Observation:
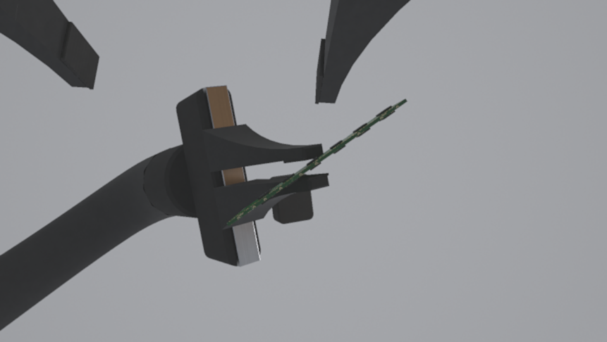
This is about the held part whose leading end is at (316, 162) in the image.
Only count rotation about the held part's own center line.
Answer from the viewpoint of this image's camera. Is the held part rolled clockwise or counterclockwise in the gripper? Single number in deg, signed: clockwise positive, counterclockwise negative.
-24

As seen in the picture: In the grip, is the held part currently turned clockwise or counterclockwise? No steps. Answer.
counterclockwise

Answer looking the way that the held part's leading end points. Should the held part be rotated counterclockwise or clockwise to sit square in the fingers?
counterclockwise
